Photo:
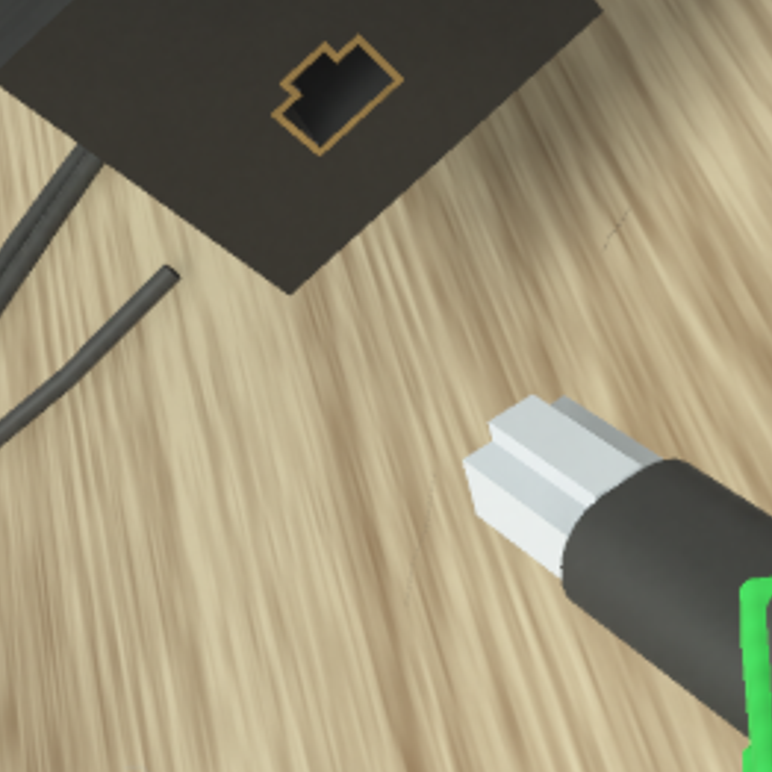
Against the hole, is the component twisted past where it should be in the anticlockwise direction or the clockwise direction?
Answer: clockwise
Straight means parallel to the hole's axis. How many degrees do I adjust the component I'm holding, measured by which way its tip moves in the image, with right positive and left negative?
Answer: 16°
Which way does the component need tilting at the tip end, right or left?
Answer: Right
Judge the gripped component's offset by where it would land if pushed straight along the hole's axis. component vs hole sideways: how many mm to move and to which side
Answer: 5.0 mm, right
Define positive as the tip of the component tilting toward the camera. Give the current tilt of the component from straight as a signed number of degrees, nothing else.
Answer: -3
